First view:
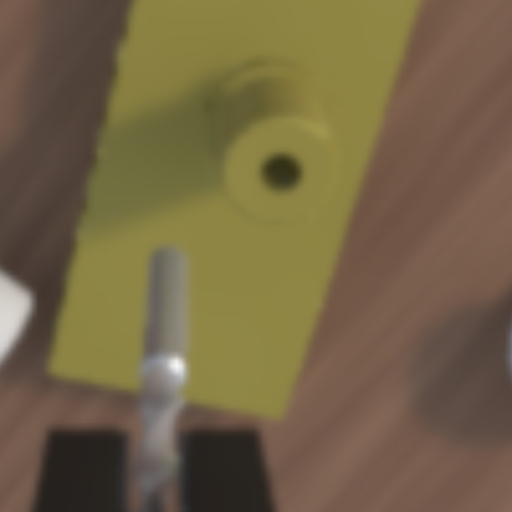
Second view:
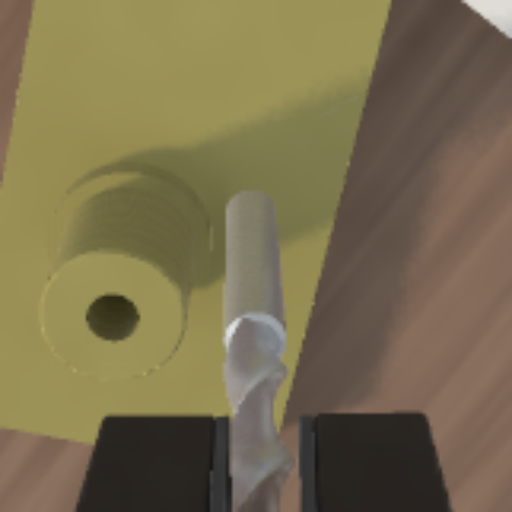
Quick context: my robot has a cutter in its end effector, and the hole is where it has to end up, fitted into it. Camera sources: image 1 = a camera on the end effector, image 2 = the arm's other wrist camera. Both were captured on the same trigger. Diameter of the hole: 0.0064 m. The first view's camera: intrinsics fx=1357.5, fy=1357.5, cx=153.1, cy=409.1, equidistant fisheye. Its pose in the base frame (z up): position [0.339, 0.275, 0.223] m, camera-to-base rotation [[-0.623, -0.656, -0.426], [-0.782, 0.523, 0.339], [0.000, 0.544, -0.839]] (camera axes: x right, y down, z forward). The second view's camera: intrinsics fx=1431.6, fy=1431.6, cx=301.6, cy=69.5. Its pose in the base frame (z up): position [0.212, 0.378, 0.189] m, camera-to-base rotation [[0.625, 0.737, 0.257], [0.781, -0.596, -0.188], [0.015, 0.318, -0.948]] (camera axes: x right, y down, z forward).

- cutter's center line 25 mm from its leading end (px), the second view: (254, 307)
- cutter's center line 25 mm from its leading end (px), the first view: (164, 347)
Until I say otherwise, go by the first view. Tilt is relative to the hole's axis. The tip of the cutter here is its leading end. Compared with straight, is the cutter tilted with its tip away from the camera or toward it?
It's tilted with its tip toward the camera.
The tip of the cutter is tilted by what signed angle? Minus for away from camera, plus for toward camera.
+2°
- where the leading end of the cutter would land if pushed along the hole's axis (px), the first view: (168, 257)
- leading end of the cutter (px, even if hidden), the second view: (251, 211)
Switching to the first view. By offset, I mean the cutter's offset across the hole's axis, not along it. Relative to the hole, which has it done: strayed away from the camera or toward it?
away
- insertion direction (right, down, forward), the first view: [0.00, -0.54, 0.84]
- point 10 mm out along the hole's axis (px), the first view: (286, 200)
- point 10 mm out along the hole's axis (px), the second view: (103, 360)
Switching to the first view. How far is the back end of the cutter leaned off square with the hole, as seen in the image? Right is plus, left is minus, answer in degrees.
-2°
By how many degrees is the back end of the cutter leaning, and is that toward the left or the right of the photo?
2°, toward the left.
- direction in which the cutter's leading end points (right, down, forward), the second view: [-0.05, -0.29, 0.96]
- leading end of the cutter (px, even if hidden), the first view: (168, 261)
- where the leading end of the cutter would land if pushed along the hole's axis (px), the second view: (251, 207)
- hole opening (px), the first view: (280, 173)
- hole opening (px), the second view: (112, 317)
